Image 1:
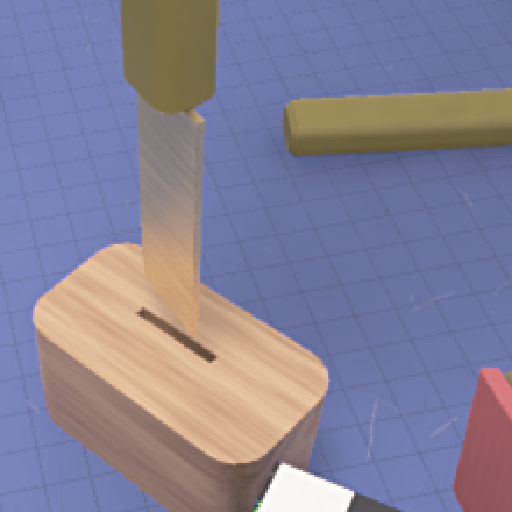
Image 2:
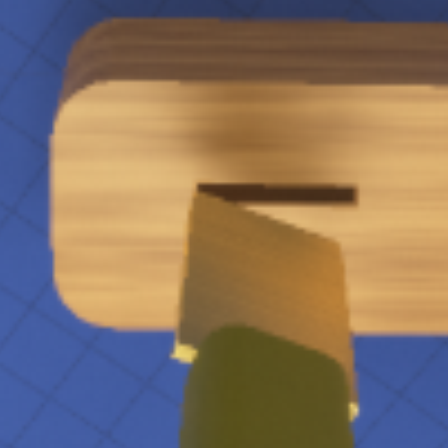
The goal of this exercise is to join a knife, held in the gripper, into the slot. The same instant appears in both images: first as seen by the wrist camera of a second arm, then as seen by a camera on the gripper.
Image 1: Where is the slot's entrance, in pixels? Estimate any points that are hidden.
[176, 334]
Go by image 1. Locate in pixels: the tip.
[170, 306]
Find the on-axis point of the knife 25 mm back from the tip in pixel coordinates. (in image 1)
[169, 227]
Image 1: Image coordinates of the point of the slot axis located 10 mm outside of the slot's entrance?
[177, 307]
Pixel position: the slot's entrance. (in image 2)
[276, 194]
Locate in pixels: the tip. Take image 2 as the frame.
[265, 218]
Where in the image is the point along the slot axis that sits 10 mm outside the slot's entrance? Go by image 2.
[279, 216]
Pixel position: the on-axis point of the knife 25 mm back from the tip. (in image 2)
[265, 279]
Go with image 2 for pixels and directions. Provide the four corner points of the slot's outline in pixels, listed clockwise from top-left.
[196, 184], [356, 187], [355, 205], [195, 202]
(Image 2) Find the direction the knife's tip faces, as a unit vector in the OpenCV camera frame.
[0.05, -0.45, 0.89]
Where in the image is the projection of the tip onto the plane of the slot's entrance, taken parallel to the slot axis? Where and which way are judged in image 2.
[263, 197]
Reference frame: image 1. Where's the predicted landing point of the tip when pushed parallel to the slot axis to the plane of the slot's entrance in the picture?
[169, 331]
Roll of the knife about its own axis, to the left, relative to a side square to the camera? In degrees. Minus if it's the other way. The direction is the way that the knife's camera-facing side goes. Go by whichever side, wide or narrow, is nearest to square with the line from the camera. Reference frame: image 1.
-29.8
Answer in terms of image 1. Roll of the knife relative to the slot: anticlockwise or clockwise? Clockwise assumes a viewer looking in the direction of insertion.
clockwise
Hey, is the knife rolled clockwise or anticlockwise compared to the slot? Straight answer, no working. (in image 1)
clockwise
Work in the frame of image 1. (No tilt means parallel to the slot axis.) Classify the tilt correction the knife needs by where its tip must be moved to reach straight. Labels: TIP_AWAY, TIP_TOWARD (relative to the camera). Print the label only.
TIP_AWAY
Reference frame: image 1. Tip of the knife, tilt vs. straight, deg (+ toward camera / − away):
1.6°
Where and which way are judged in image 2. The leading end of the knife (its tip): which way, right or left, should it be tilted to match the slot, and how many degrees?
Left, 2.0°
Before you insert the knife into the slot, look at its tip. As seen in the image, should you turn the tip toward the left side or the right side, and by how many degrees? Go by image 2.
The left side, 2.0 degrees
